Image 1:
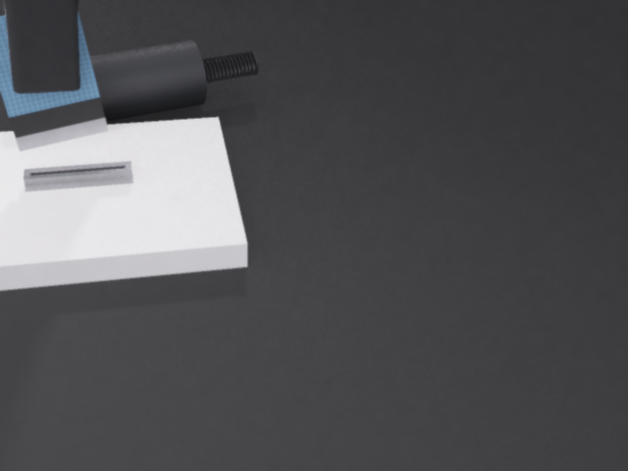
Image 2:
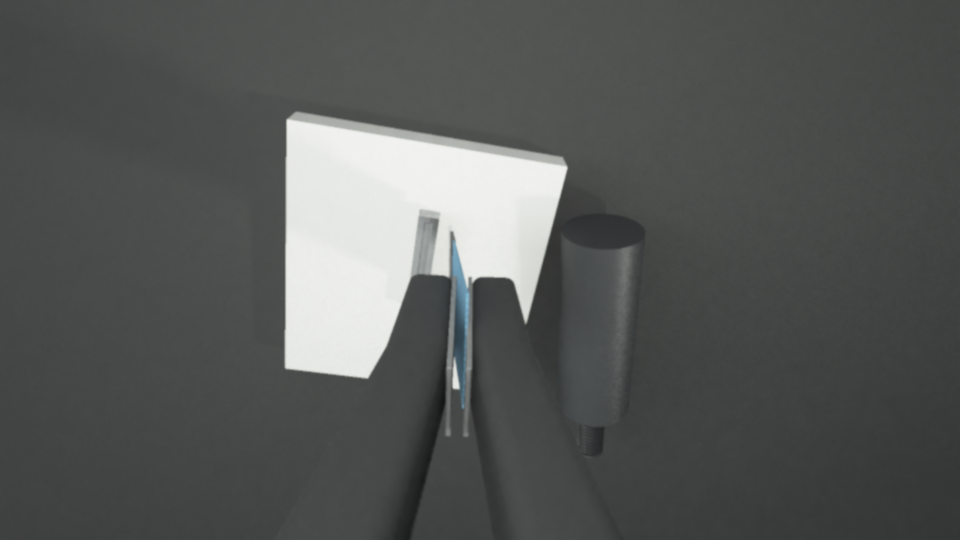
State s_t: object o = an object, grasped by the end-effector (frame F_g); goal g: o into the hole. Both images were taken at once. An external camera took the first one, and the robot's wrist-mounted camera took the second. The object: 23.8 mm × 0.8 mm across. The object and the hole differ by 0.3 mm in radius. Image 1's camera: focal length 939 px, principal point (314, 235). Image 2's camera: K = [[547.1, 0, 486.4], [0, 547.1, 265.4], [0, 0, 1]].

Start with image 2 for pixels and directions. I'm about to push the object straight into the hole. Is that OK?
No. Swing the object's back end 5.7° left and 6.8° away from the camera, pivoting on its leading end. Twist it 7.3° clockwise, as seen from its back end. Move the object 6.8 mm left and 2.7 mm away from the camera. Then slide it straight in.
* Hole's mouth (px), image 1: (78, 169)
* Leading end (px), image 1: (64, 140)
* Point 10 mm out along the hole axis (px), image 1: (73, 137)
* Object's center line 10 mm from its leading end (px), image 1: (54, 106)
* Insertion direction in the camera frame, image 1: [-0.03, 0.80, 0.59]
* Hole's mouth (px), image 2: (421, 268)
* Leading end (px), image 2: (449, 272)
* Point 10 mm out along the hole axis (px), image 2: (418, 289)
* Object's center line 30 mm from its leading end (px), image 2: (462, 336)
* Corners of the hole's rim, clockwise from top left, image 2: (425, 223), (431, 224), (418, 309), (413, 308)
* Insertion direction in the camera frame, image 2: [-0.03, -0.49, 0.87]
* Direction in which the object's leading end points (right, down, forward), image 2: [-0.14, -0.39, 0.91]
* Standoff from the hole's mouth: 5.3 mm
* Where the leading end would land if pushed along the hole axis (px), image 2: (450, 261)
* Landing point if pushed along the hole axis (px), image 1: (66, 157)
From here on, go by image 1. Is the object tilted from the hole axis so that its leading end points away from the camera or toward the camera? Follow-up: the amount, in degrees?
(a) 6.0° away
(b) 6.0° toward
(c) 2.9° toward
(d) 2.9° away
b
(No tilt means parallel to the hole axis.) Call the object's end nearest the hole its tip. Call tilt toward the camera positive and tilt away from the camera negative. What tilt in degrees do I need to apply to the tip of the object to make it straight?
-6.0°
